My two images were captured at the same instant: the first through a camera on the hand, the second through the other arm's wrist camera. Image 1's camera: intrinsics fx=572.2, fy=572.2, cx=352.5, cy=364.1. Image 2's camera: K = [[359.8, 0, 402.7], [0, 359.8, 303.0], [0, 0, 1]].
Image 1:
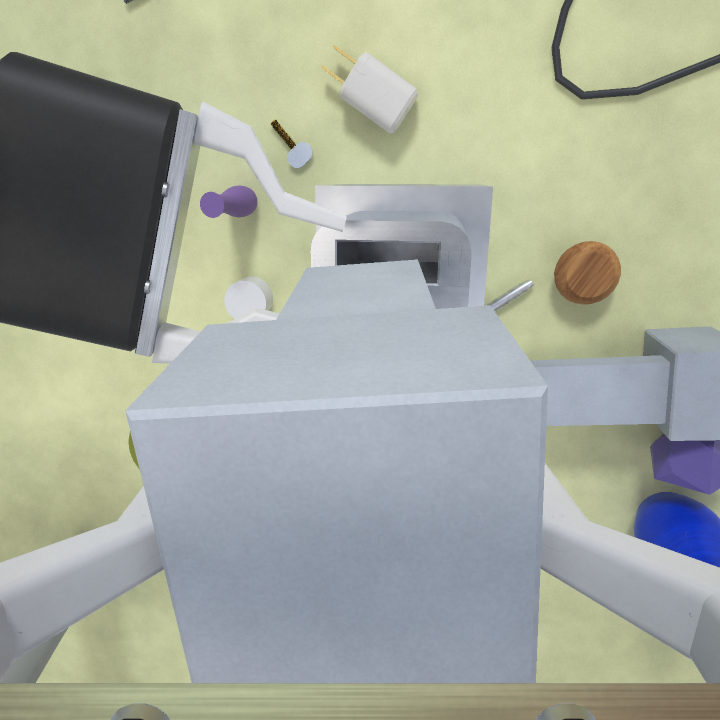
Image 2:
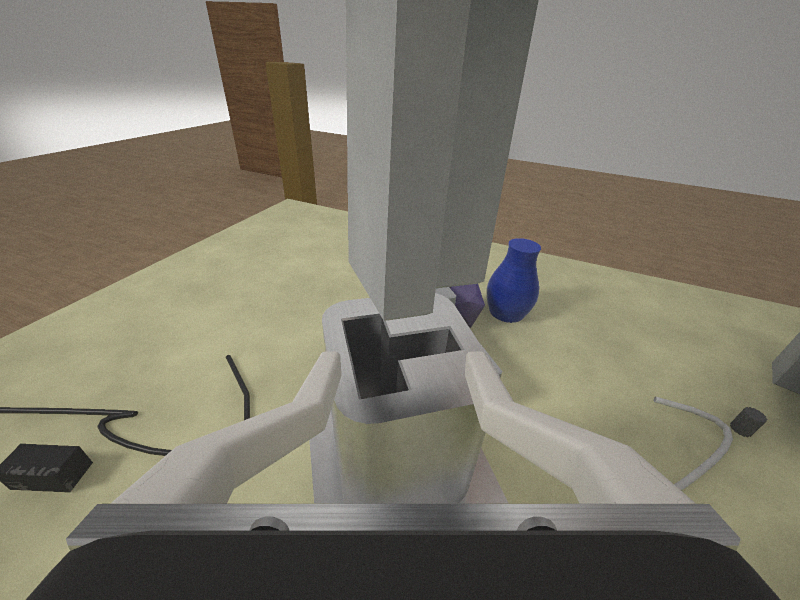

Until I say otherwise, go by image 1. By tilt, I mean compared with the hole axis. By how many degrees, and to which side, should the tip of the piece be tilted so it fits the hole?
6° to the right

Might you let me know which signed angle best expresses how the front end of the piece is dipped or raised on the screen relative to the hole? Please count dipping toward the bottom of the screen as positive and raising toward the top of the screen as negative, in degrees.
-3°

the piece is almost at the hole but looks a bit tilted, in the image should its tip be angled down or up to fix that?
its tip should be angled down.

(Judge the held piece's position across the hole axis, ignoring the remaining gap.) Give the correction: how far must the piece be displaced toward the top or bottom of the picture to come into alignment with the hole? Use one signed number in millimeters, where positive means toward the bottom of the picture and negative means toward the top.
-2.8 mm

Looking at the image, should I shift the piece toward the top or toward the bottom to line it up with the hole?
Shift it toward the top of the image.

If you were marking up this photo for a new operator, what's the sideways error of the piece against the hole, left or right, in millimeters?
Left, 4.5 mm

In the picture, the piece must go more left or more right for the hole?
More right

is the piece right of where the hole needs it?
no

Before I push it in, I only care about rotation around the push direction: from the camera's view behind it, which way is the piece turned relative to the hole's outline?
Counterclockwise

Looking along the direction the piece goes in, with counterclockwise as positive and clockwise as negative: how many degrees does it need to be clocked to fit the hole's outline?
-5°
